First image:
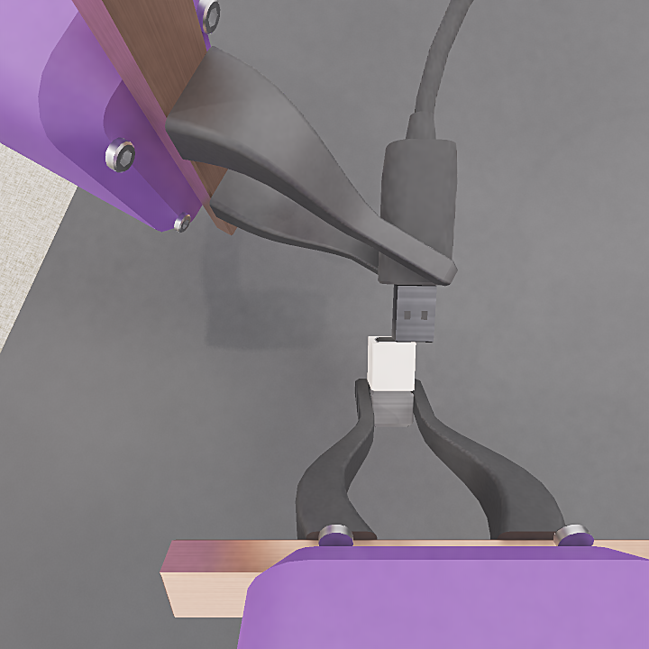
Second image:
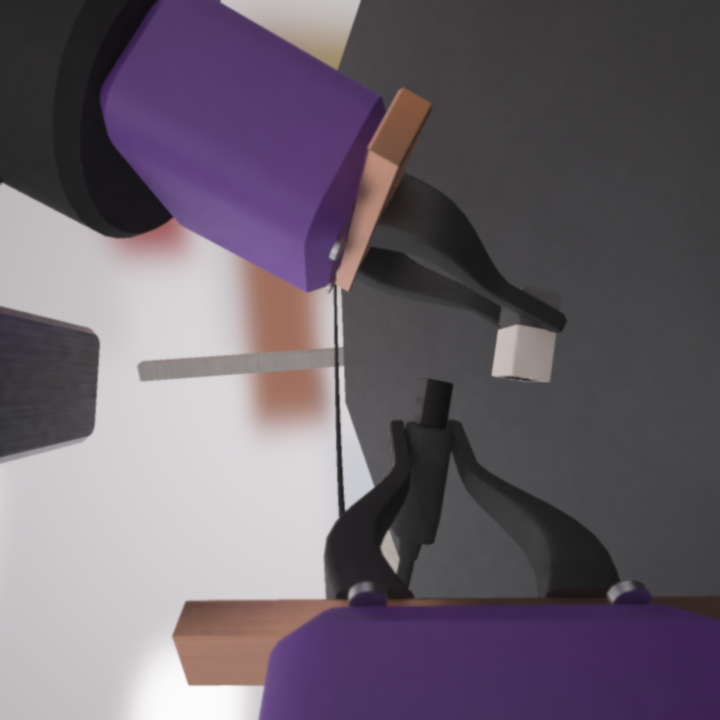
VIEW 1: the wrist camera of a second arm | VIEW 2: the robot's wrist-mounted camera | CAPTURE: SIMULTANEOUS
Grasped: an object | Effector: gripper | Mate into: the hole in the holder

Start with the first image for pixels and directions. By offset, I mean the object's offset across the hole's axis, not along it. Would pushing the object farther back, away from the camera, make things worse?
No

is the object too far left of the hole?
no
